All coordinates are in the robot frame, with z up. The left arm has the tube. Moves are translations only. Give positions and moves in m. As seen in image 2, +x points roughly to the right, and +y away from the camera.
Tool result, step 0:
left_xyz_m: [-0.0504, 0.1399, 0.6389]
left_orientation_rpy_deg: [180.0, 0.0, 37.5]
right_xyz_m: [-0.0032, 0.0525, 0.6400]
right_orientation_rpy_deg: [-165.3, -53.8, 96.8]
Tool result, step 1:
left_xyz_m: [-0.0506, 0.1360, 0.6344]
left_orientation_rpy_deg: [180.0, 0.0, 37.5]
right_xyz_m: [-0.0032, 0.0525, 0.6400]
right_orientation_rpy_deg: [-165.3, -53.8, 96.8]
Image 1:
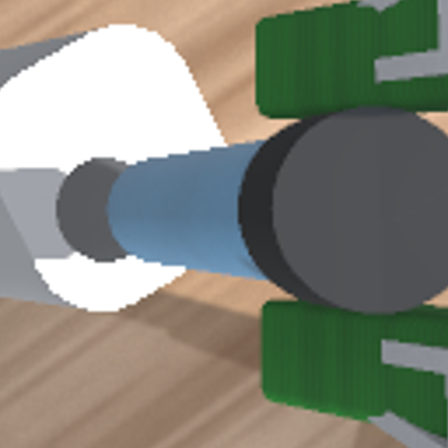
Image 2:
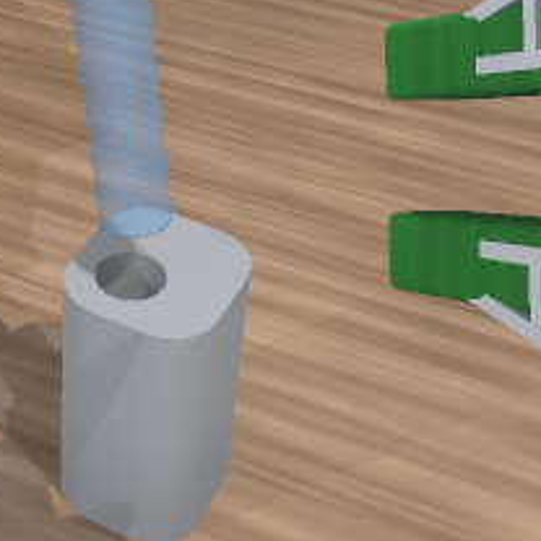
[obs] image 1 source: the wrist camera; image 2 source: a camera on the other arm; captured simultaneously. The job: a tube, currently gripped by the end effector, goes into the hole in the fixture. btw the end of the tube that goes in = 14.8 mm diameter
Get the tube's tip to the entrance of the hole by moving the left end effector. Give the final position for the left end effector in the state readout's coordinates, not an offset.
[-0.0512, 0.1368, 0.6193]
